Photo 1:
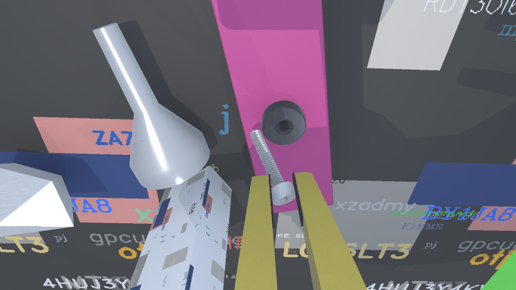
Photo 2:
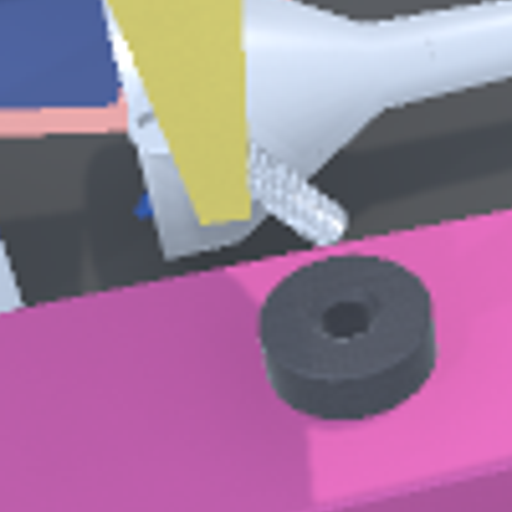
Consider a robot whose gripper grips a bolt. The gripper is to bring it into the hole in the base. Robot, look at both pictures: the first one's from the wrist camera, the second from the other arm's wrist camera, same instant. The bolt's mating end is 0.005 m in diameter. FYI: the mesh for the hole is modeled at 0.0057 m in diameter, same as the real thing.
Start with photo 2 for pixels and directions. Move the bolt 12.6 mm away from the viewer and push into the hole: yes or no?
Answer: No. That move goes the wrong way. Tilt the bolt's rear end 25° to the right and 19° away from the viewer, pivoting on its tip. Move the bolt 12.6 mm toward the viewer. Then slide it straight in.
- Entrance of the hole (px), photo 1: (284, 127)
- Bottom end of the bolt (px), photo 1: (255, 133)
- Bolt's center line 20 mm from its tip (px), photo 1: (273, 172)
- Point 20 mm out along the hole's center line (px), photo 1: (289, 154)
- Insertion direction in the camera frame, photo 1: [0.00, -0.55, 0.84]
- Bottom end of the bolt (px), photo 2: (328, 226)
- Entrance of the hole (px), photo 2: (345, 312)
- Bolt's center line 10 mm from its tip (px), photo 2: (282, 192)
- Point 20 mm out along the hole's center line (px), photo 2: (323, 174)
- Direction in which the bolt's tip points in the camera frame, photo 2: [0.34, 0.37, 0.86]
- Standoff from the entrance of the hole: 1.3 mm
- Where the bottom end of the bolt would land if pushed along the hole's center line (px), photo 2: (329, 234)
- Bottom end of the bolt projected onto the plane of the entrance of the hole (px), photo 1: (255, 131)
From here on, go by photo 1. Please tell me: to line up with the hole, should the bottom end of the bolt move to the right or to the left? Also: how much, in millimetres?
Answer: 12.6 mm right
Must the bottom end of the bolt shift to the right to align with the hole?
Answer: Yes
